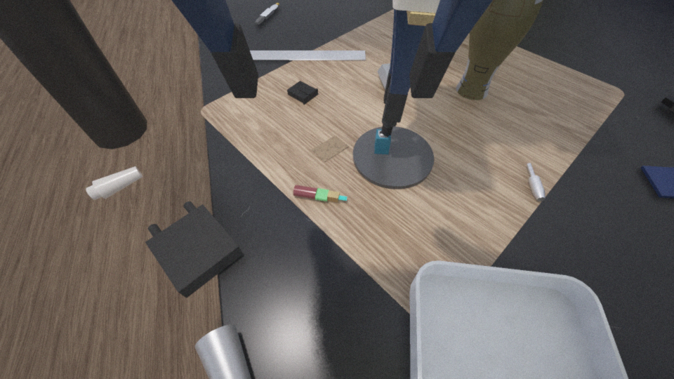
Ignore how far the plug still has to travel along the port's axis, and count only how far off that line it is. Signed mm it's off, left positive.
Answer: -2.5 mm
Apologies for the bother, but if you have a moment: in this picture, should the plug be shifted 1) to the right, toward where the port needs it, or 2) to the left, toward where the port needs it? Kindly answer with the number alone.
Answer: 2
